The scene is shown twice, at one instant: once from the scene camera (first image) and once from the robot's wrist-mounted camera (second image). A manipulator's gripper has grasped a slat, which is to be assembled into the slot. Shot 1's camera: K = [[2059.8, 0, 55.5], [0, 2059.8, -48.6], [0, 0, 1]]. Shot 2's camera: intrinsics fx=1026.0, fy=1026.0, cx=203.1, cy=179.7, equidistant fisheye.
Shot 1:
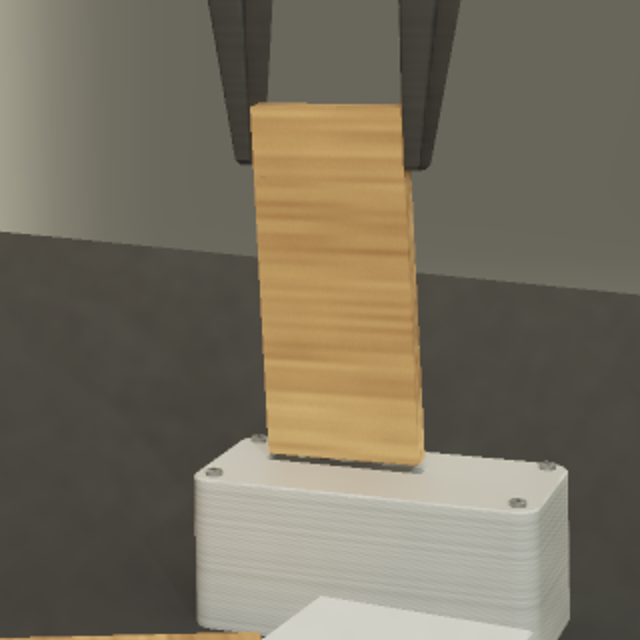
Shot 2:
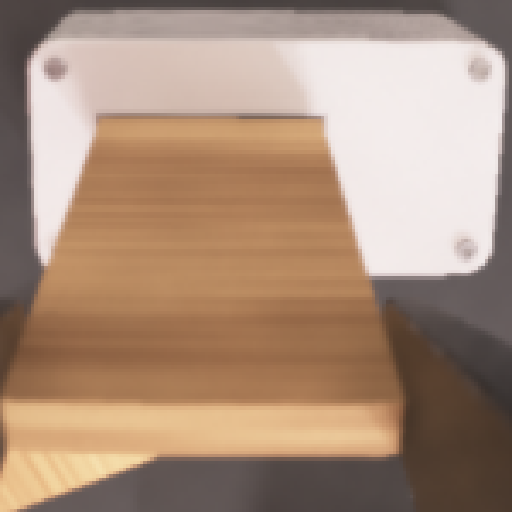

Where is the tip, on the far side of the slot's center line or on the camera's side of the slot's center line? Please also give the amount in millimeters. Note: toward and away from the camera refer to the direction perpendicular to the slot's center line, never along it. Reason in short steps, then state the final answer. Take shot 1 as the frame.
Shot 1: tip at [346, 455], slot at [346, 462]
Shot 2: tip at [210, 135], slot at [210, 134]
Let g be the gap along the axis, d the offset away from shot 1's camera, and s the offset to the right in shot 1
s ≈ 0.0 mm
In shot 1 it looks 1.8 mm out along the axis: 0.97 g + 0.26 d = 1.8
In shot 2 it looks 0.1 mm out along the axis: 0.25 g - 0.93 d - 0.26 s = 0.1
Solving: g = 1.8 mm, d = 0.4 mm
So: 0.4 mm to the far side
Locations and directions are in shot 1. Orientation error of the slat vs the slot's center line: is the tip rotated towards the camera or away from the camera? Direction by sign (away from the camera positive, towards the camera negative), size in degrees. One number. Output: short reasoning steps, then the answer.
If it were straight, the slat would be seen about 75° from end-on
It's seen about 72° from end-on
Its rear end leans 75 - 72 = 3° towards the camera, so its tip points away from the camera
So: 3
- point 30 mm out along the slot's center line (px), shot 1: [344, 354]
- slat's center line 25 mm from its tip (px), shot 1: [341, 367]
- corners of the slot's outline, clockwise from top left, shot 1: [267, 458], [275, 451], [426, 466], [419, 473]
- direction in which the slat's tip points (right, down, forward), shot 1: [0.06, 1.00, 0.07]
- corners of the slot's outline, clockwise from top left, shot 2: [99, 115], [322, 115], [321, 153], [100, 153]
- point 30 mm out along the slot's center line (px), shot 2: [212, 180]
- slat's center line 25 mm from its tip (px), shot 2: [209, 182]
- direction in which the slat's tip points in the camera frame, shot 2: [0.02, -0.36, 0.93]
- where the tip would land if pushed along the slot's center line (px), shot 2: [210, 132]
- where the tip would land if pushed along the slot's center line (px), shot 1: [346, 462]
